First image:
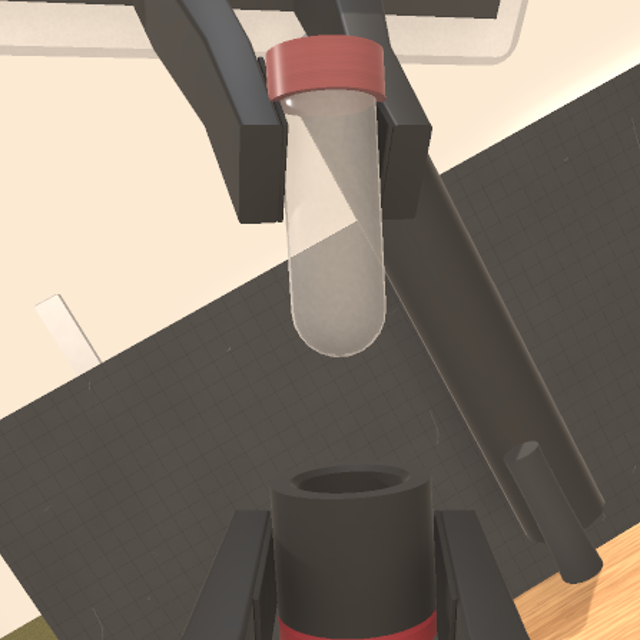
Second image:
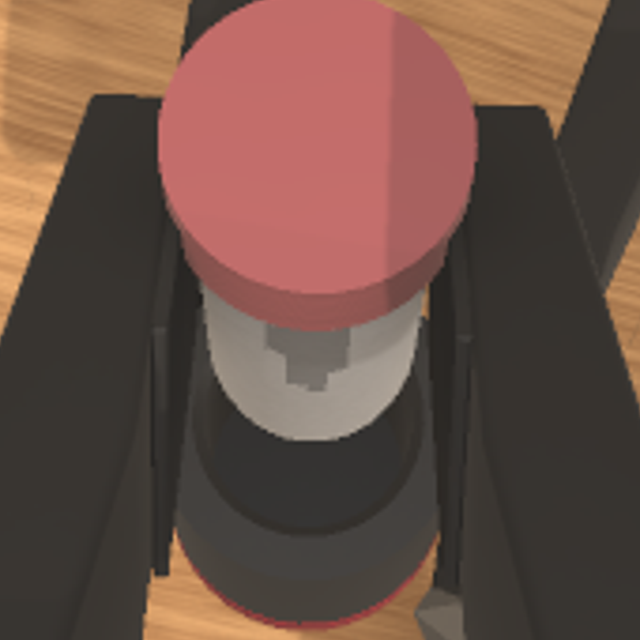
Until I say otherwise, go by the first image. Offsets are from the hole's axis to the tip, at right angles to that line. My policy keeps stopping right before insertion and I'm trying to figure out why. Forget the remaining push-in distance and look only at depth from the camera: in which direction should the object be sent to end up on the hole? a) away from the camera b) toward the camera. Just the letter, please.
b

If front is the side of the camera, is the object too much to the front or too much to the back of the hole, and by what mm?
Too much to the back, 0.7 mm.
